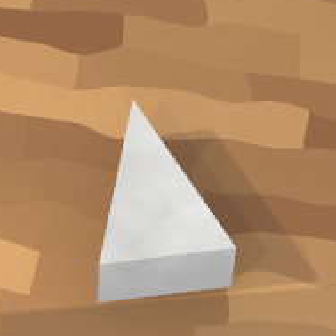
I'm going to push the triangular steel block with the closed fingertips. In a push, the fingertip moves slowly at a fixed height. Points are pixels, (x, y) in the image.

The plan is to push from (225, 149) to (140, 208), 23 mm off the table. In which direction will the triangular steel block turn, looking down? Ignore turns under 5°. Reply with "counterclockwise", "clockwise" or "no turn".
counterclockwise
